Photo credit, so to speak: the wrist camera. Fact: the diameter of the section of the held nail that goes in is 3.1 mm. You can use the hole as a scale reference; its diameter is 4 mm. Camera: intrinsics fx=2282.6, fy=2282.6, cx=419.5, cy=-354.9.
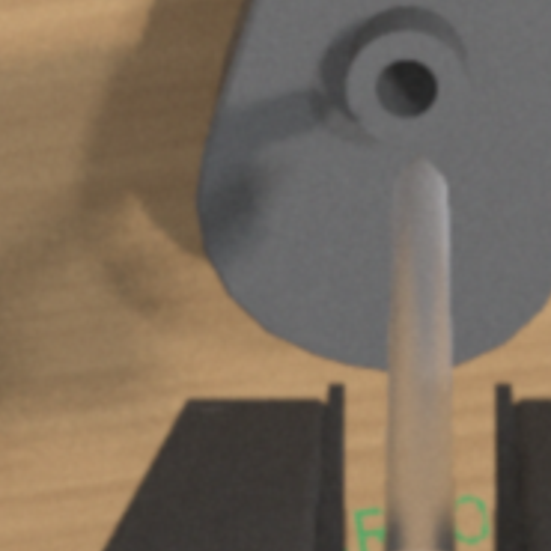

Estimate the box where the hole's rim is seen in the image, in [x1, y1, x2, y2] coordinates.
[375, 58, 438, 118]
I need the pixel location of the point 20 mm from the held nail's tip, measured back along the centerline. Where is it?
(419, 317)
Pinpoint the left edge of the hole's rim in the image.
(375, 88)
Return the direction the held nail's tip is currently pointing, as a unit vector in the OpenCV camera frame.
[0.00, -0.19, 0.98]
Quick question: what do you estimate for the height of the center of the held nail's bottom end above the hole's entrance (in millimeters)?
9.7
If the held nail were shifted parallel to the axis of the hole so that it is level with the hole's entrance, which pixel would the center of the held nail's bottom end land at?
(419, 95)
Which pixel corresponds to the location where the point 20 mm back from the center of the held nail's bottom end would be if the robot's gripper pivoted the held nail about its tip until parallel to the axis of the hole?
(419, 317)
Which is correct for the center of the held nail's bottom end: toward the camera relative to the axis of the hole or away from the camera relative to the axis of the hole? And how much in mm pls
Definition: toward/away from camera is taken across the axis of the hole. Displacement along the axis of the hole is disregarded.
0.4 mm away
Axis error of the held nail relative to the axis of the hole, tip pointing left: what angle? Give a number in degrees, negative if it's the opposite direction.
0
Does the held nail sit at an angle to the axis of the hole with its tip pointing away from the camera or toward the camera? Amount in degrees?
0°
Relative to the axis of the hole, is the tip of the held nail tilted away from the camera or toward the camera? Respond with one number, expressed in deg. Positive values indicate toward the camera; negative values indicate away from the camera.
0
